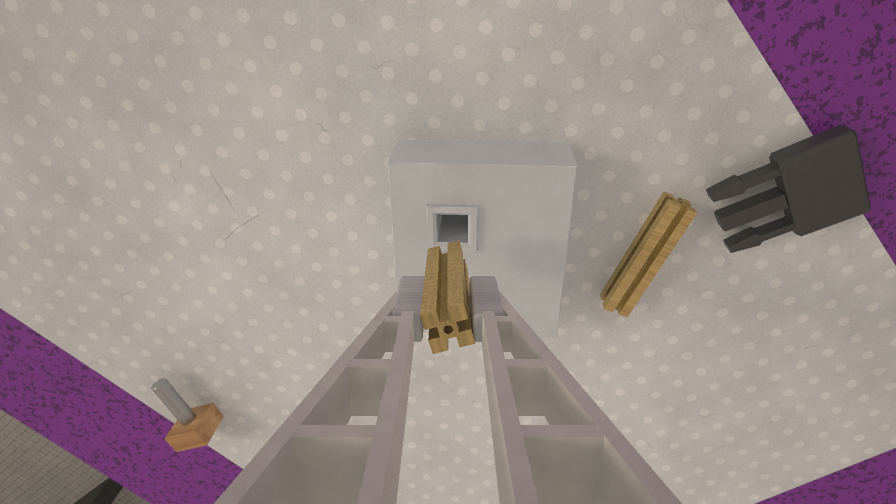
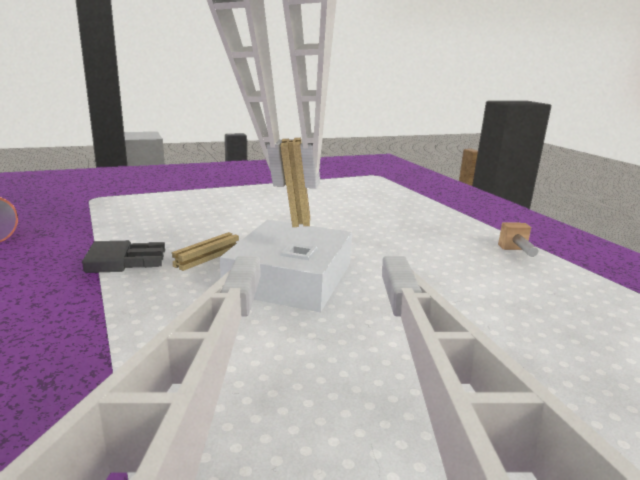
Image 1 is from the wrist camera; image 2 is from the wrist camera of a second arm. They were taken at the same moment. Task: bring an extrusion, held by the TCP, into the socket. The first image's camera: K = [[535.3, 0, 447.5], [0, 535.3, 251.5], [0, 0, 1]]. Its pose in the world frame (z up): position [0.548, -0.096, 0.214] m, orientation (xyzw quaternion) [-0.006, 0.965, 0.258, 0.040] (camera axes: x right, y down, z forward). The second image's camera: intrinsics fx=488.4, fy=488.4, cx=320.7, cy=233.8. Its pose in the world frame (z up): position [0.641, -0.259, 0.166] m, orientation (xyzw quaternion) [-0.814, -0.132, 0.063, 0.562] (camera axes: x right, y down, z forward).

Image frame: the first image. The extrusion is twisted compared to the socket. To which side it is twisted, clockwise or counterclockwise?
Counterclockwise
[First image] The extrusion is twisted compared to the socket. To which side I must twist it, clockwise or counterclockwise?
Clockwise
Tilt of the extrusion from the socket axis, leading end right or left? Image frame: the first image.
Left
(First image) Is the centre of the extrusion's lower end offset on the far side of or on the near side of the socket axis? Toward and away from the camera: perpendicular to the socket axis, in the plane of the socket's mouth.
Far side
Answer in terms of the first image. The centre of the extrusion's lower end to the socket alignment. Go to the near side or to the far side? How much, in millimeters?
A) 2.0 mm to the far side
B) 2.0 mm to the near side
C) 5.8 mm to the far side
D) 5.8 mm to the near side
B
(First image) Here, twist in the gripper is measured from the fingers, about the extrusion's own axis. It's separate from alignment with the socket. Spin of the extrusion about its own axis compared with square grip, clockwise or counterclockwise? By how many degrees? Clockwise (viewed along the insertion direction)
Counterclockwise, 16°
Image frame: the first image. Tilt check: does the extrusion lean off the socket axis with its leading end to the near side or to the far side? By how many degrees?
Far side, 12°
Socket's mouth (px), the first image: (452, 230)
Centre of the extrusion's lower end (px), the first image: (448, 259)
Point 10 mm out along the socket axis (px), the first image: (449, 244)
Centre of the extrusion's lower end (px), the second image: (301, 222)
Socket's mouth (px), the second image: (299, 249)
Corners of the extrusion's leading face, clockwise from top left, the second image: (293, 218), (310, 217), (310, 226), (292, 227)
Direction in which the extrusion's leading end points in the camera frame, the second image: [0.09, 0.85, 0.52]
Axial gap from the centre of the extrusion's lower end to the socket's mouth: 15.6 mm
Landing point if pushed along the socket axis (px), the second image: (300, 247)
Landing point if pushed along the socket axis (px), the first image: (451, 235)
